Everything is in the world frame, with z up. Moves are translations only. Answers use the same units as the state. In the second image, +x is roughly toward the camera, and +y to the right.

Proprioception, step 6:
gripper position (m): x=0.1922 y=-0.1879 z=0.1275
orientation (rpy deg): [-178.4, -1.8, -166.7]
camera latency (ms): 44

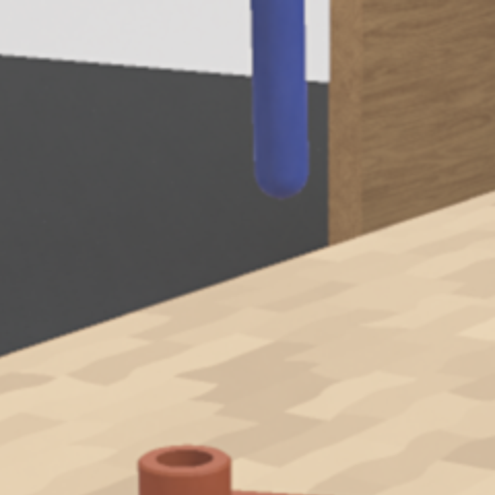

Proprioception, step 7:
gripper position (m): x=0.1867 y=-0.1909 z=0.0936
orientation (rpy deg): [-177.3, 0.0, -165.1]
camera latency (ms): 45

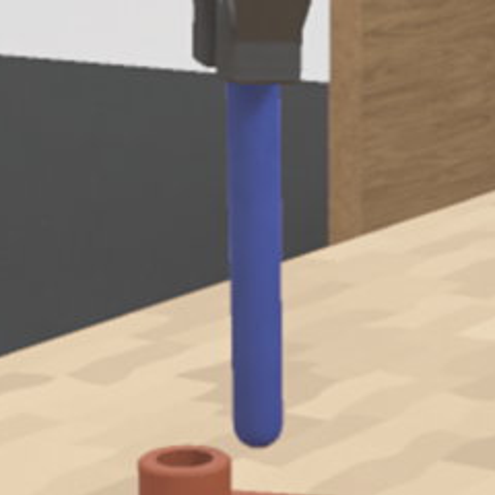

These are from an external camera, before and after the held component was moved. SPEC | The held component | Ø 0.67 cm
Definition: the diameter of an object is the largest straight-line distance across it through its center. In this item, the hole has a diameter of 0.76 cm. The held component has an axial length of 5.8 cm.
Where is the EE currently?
x=0.1867 y=-0.1909 z=0.0936
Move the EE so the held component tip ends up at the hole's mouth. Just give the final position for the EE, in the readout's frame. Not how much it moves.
x=0.1908 y=-0.2003 z=0.0935
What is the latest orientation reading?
[-177.3, 0.0, -165.1]
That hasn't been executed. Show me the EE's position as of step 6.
x=0.1922 y=-0.1879 z=0.1275
